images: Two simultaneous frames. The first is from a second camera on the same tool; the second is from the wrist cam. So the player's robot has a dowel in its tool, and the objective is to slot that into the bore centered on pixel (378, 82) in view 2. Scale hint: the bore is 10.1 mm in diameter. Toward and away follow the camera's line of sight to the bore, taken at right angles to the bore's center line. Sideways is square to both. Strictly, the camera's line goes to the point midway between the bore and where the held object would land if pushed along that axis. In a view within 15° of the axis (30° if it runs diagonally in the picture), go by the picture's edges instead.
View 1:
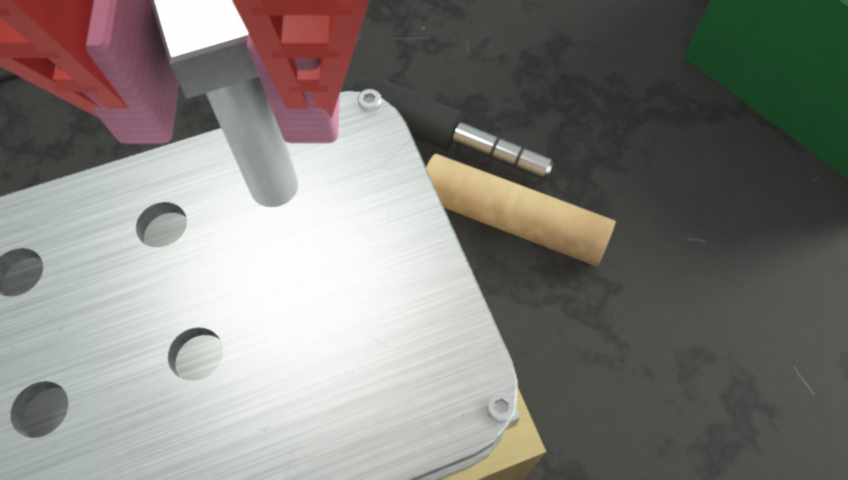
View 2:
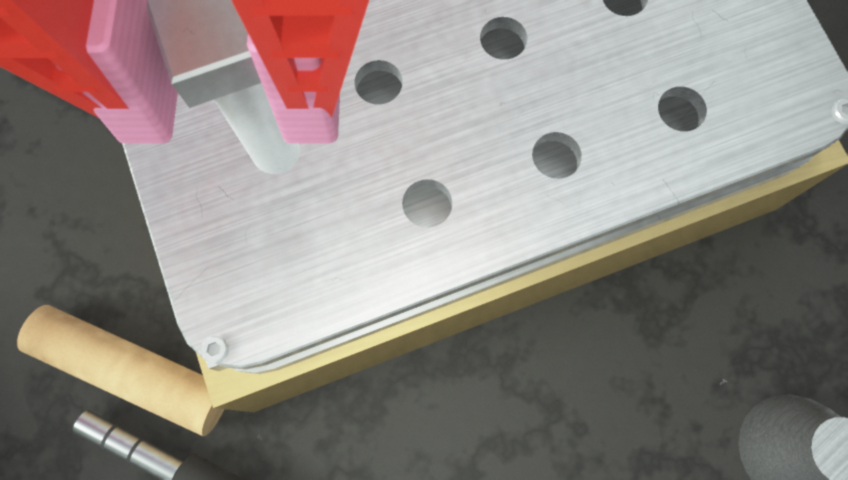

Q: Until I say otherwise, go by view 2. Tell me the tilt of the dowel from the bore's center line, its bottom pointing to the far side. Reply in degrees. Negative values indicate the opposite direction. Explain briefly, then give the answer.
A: Bottom at x=275, y=151
30 mm back along its center line: x=233, y=73
If it were straight, that would be at x=233, y=72
The difference has a component of 0.2 px to the near side
At about 6.63 px/mm, that's 0.2 / 6.63 = 0.0 mm
Its back end leans asin(0.0 / 30) = 0° that way
Answer: 0
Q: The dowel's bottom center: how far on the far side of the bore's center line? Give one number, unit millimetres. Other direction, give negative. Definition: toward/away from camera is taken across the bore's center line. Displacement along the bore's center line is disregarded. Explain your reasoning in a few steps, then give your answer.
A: View 2: bottom at x=275, y=151, bore at x=378, y=82
View 1: bottom at x=273, y=185, bore at x=195, y=353
Let g be the gap along the axis, d the offset away from view 2's camera, and s the offset to the right in view 2
s ≈ -22.5 mm
In view 2 it looks -9.4 mm out along the axis: 0.44 g + 0.89 d + 0.14 s = -9.4
In view 1 it looks 12.4 mm out along the axis: 0.4 g - 0.8 d + 0.45 s = 12.4
Solving: g = 21.3 mm, d = -17.5 mm
Answer: -17.5
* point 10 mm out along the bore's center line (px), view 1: x=179, y=336
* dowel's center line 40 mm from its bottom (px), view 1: x=215, y=28
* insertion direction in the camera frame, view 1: [0.00, 0.43, 0.90]
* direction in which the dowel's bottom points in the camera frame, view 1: [0.00, 0.43, 0.90]
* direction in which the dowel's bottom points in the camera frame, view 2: [0.00, 0.25, 0.97]
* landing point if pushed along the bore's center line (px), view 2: x=296, y=188
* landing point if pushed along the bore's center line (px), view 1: x=293, y=238
